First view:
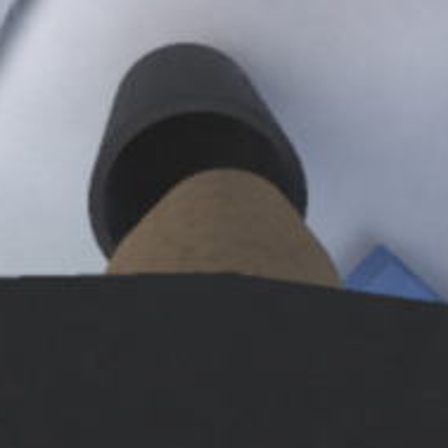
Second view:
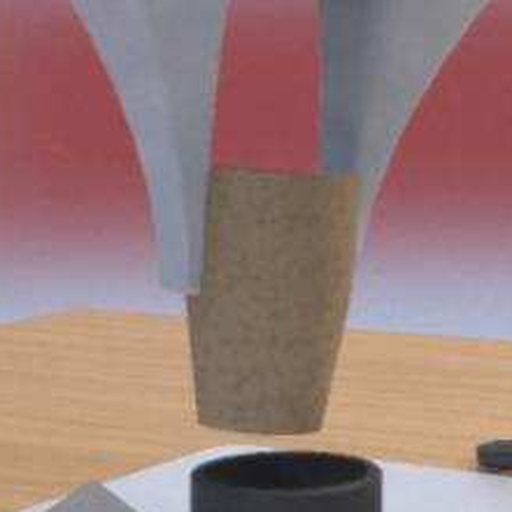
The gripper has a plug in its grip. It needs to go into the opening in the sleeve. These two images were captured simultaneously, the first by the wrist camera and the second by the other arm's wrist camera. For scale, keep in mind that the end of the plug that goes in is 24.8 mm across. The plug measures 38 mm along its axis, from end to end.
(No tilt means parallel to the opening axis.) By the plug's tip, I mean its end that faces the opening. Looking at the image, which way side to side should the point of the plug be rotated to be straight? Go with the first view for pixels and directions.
Left

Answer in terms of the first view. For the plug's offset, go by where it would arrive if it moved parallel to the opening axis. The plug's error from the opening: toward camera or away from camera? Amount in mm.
Away from camera, 2.9 mm.

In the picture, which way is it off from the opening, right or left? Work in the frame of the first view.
right
